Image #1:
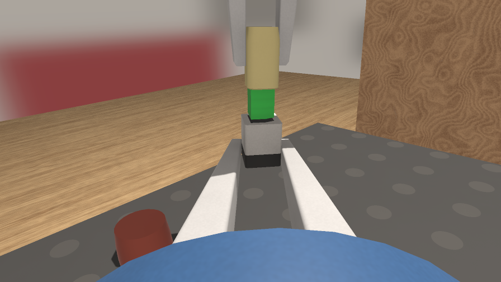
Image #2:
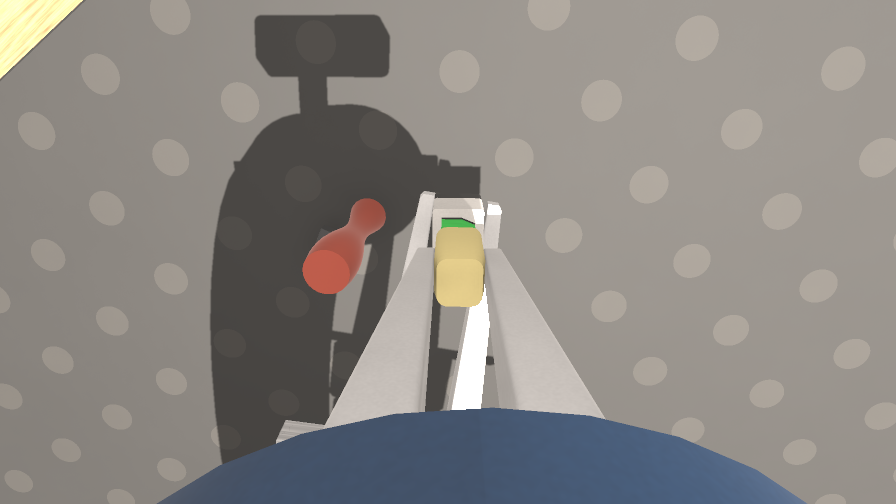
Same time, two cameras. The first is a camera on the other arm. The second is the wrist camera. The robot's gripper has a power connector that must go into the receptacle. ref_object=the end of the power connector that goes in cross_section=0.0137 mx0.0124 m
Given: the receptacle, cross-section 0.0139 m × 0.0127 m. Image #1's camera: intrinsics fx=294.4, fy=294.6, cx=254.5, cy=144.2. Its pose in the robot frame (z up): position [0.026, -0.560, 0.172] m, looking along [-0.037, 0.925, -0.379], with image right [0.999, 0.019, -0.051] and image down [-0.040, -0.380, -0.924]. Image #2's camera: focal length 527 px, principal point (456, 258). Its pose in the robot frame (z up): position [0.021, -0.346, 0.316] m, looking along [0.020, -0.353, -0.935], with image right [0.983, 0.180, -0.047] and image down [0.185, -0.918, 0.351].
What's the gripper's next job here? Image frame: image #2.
It's lined up and straight, so guide it straight in.
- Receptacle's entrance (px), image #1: (260, 118)
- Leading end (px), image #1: (260, 115)
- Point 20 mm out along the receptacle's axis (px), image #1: (261, 80)
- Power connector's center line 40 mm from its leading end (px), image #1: (261, 35)
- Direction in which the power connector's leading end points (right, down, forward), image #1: [0.00, 0.93, 0.38]
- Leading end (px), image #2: (458, 236)
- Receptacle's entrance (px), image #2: (458, 235)
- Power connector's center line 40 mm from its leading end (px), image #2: (459, 278)
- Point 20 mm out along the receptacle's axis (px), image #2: (458, 253)
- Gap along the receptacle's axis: 1.6 mm
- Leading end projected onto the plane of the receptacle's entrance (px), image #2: (458, 235)
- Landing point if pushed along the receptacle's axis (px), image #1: (260, 118)

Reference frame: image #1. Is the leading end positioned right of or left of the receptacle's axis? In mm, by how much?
0.0 mm
